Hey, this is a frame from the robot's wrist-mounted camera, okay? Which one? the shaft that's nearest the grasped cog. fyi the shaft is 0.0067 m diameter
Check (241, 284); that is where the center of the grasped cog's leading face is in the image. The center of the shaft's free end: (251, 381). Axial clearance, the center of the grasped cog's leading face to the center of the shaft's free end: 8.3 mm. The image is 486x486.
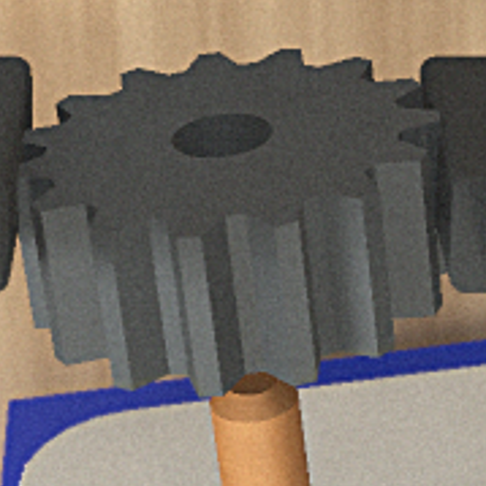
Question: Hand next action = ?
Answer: It's lined up and straight, so guide it straight on.
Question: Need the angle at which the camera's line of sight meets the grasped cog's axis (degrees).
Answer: 62 deg
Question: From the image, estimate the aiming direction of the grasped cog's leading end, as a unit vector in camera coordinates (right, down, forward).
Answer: [0.12, 0.92, 0.38]
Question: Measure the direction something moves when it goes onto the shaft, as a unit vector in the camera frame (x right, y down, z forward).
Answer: [0.13, 0.91, 0.39]
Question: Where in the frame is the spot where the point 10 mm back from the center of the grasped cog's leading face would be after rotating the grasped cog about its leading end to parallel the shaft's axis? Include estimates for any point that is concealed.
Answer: (224, 161)
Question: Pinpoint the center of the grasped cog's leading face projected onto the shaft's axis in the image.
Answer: (238, 284)
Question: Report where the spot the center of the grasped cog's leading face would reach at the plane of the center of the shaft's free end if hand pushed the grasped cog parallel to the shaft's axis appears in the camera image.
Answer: (255, 381)
